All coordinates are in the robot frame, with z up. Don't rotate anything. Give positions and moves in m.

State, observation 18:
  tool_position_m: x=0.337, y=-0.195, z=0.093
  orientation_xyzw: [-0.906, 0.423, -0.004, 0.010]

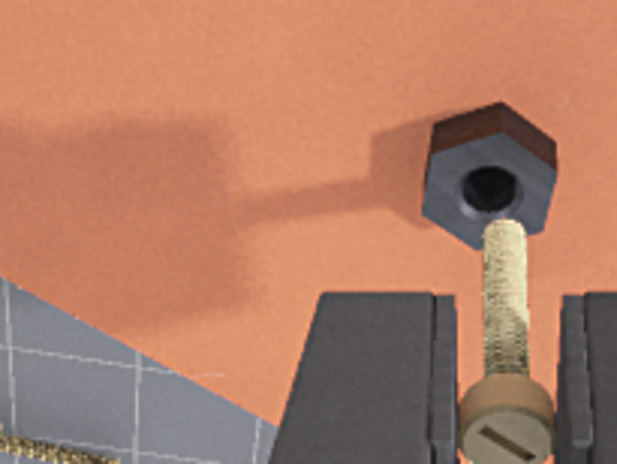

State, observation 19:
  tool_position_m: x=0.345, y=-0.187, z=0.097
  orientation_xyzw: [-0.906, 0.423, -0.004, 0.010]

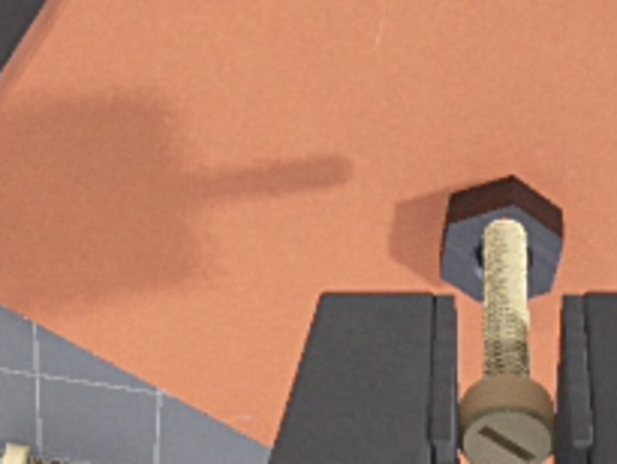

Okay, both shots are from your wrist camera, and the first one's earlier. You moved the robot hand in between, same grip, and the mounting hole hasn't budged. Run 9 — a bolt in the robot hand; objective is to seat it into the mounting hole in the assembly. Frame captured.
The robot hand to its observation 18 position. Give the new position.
x=0.337, y=-0.195, z=0.093
